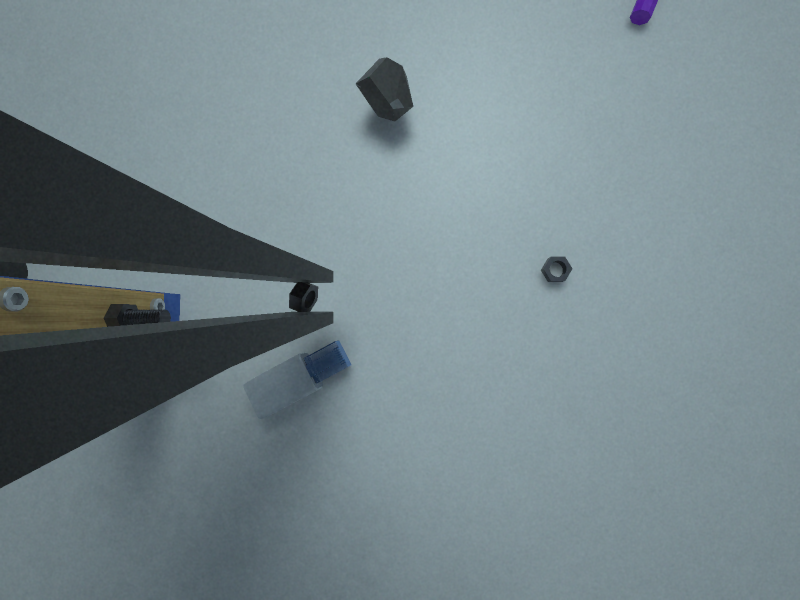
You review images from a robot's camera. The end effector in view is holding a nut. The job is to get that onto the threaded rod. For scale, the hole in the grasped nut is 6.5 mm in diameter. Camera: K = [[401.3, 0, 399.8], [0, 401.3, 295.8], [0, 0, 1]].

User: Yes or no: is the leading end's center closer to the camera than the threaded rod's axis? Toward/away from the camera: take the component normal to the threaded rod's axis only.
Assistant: no
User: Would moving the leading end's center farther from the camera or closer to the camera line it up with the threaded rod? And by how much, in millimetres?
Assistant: closer, 3 mm
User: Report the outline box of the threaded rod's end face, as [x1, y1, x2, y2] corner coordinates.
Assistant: [159, 309, 171, 326]
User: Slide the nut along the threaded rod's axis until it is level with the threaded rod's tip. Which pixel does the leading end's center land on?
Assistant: x=171, y=295
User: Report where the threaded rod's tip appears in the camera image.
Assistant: x=165, y=318
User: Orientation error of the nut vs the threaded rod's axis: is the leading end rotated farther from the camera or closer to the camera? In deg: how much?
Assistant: farther, 10°
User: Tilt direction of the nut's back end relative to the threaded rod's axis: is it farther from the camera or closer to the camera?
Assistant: closer
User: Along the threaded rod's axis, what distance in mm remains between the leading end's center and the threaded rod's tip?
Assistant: 45 mm
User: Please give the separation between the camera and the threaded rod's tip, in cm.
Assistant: 15.9 cm
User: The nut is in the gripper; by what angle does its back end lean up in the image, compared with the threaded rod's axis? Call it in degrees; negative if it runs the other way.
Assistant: -20
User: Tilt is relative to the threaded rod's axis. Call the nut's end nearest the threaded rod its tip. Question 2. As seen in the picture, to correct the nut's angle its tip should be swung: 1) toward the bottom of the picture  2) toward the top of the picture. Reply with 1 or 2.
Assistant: 1
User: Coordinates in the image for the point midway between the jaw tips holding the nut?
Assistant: x=315, y=297
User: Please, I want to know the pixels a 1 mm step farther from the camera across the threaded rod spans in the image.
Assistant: 2.0
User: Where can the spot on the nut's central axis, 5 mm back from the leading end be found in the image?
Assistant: x=309, y=299
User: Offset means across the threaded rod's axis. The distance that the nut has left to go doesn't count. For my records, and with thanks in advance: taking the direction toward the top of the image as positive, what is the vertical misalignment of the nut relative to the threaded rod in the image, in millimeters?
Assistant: +8 mm
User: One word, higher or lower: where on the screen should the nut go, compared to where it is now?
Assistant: lower
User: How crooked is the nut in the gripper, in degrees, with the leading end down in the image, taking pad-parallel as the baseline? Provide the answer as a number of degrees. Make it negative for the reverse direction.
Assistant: -20
